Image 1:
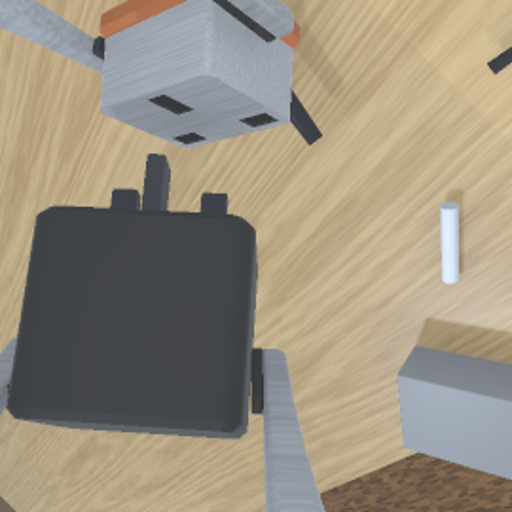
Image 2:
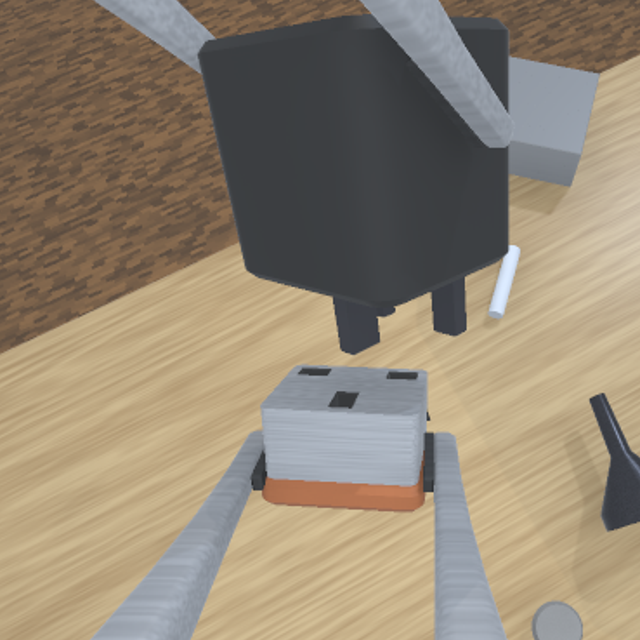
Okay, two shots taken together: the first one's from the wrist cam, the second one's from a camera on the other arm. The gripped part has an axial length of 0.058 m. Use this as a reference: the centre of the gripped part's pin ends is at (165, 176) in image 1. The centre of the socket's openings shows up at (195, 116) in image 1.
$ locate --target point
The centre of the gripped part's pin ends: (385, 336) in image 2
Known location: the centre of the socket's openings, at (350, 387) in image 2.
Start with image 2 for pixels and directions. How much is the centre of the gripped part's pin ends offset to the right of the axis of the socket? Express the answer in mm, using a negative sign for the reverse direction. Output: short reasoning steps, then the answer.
Leading end at (385, 336), socket at (350, 387)
Gap along the axis ≈ 12.8 mm
Pushed straight in, it lands at (385, 389)
Its miss has a component of 34.9 px to the right
Scale that way ≈ 4.32 px/mm
Offset = 34.9 / 4.32 = 8.1 mm
Answer: 8.1

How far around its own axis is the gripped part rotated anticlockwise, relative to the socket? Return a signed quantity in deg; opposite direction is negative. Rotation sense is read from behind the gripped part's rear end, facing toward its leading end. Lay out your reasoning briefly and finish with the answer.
Across its leading end, its midline runs from (347, 354) to (419, 319)
Matched to the socket, that would run from (377, 358) to (391, 317)
So it's rolled about 37° clockwise
Answer: -37

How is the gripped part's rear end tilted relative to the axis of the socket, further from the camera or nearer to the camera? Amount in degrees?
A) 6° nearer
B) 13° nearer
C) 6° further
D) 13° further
A

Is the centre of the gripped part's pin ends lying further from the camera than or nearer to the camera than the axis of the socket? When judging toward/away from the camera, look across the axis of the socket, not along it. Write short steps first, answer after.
Image 2: leading end at (385, 336), socket at (350, 387)
Image 1: leading end at (165, 176), socket at (195, 116)
Let g be the gap along the axis, d the offset away from image 2's camera, and s the offset to the right in image 2
s ≈ 8.1 mm
In image 2 it looks 11.2 mm out along the axis: 0.93 g + 0.36 d - 0.01 s = 11.2
In image 1 it looks -6.1 mm across the axis (right is positive): 0.82 d - 0.57 s = -6.1
Solving: g = 12.8 mm, d = -1.8 mm
Answer: nearer

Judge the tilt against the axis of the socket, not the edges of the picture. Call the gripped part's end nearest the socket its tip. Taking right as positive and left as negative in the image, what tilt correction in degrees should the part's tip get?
-6°
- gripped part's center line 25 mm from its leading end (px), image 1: (154, 279)
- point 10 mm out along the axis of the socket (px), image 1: (192, 159)
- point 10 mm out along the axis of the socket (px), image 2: (349, 346)
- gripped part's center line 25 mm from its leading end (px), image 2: (372, 222)
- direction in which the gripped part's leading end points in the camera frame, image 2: [0.07, 0.88, 0.48]
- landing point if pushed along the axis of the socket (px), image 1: (168, 123)

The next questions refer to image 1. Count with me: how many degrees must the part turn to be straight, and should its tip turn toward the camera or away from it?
8 degrees, toward the camera.

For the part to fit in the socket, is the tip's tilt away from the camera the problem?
Yes

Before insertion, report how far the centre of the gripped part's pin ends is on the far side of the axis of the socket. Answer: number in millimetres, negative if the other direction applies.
5.7

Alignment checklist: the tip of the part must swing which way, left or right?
left

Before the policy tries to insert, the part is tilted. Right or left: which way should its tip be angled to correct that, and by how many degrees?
Left, 2 degrees
